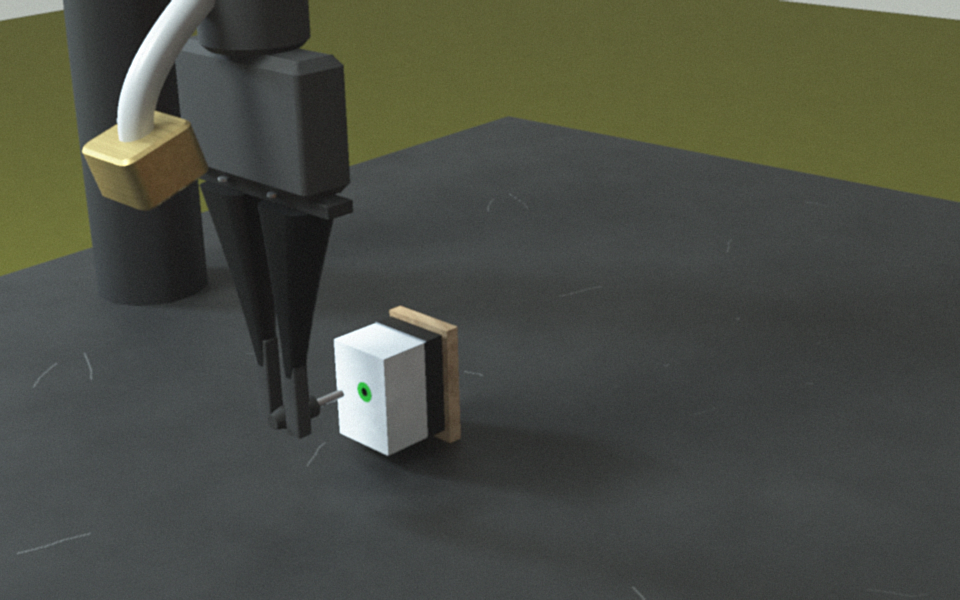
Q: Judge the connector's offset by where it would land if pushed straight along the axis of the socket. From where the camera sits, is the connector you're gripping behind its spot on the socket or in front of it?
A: In front
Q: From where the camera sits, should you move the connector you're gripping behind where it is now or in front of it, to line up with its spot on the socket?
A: Behind
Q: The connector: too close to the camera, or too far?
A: Too close
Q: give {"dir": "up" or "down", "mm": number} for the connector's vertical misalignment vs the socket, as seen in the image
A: {"dir": "up", "mm": 3.7}
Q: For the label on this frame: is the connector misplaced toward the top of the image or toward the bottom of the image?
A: Top
